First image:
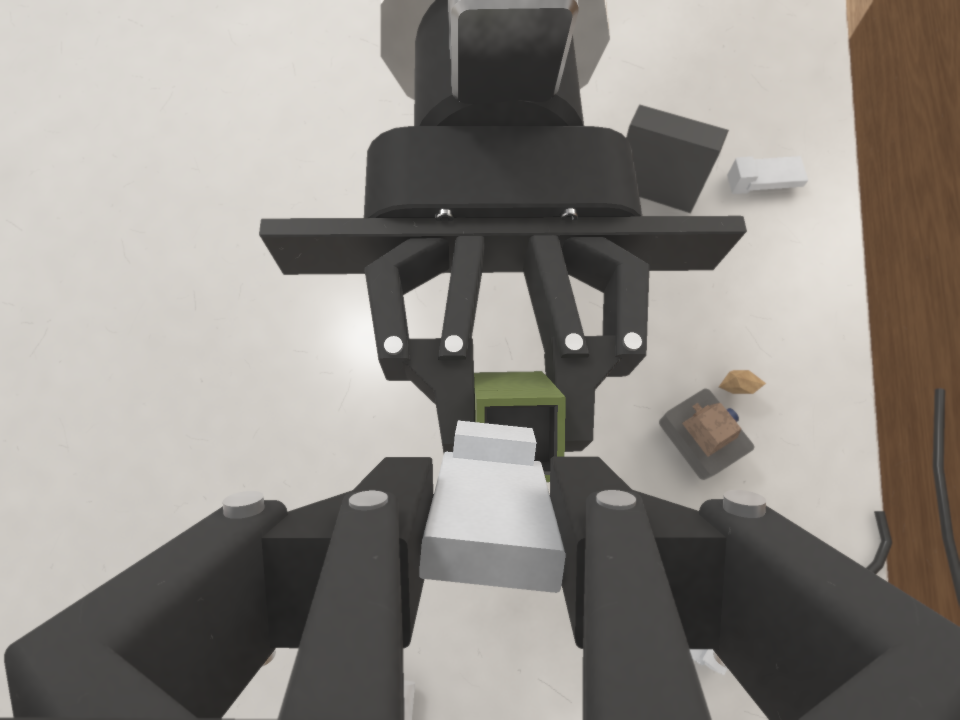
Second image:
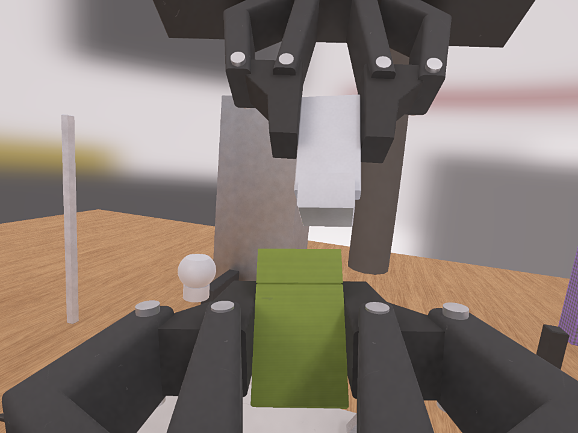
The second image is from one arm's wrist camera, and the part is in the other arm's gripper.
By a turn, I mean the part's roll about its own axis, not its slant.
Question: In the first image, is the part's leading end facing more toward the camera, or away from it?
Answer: away
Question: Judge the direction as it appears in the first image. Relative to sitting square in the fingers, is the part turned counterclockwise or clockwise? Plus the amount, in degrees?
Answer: 6° clockwise
